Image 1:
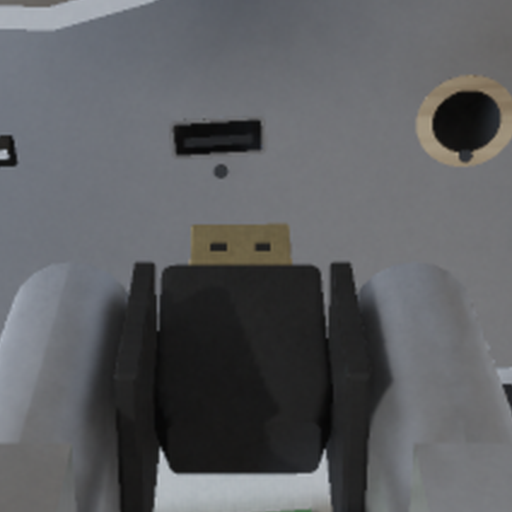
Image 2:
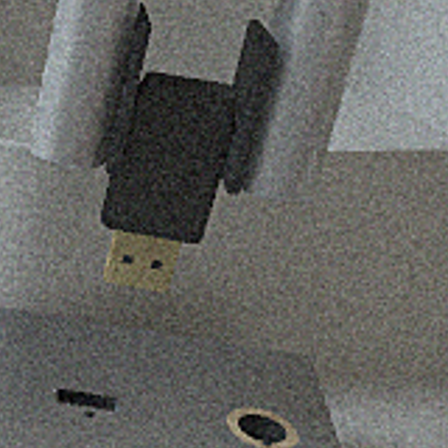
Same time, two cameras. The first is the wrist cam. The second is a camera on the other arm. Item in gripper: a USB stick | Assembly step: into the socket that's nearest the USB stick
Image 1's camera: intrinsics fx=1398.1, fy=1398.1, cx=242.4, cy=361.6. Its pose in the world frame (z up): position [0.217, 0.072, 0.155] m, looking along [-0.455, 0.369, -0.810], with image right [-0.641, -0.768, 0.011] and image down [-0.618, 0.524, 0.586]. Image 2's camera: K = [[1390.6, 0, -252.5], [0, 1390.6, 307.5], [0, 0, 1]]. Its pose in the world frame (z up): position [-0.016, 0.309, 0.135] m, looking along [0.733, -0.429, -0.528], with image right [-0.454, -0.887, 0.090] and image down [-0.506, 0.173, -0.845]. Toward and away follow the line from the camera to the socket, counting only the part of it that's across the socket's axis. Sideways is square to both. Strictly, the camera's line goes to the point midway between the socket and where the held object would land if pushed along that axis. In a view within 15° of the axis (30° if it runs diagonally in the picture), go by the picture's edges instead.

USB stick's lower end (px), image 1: (240, 238)
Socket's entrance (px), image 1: (218, 137)
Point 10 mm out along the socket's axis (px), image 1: (217, 171)
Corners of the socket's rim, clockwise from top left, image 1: (172, 124), (261, 119), (263, 150), (175, 155)
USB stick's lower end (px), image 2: (135, 282)
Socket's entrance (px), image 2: (87, 400)
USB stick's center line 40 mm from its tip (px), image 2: (188, 88)
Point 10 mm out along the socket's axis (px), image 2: (98, 359)
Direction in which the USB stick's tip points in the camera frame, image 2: [-0.09, 0.84, 0.53]
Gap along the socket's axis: 28.3 mm
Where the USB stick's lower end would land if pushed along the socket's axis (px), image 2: (101, 401)
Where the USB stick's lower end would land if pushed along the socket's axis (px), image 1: (238, 135)
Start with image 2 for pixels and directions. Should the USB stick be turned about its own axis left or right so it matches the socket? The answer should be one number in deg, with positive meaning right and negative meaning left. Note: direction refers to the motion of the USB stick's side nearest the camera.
4
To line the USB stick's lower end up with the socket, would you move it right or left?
Left
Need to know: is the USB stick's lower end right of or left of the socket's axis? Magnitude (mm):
Right, 2.8 mm
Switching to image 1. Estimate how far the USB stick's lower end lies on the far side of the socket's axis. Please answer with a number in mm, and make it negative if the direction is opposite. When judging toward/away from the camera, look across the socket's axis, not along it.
-0.4
